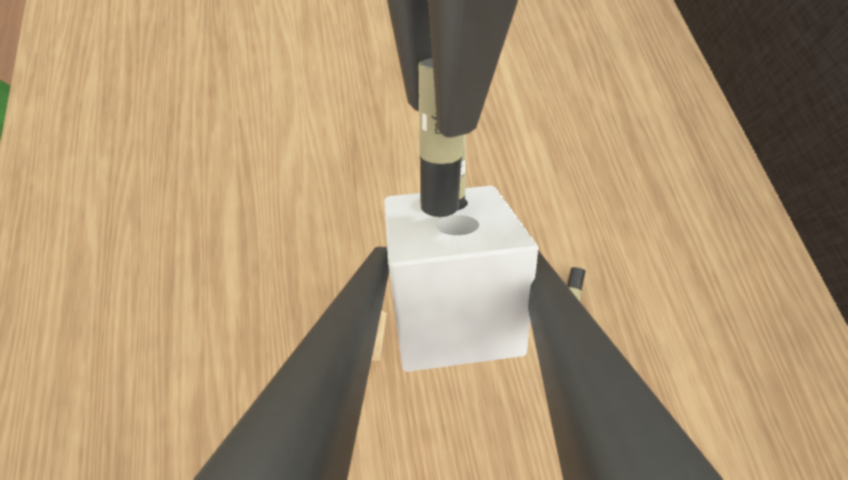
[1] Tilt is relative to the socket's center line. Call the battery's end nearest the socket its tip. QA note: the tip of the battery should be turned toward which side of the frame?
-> Right
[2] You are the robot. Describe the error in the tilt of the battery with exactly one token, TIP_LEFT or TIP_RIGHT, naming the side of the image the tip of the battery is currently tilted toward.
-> TIP_LEFT
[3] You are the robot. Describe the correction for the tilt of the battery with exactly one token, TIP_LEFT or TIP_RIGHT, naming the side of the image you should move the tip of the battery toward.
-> TIP_RIGHT
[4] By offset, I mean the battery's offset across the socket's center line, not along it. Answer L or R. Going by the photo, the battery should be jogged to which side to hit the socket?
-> R
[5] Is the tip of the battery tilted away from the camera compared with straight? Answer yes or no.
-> yes
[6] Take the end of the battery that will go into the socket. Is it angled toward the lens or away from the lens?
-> Away from the lens
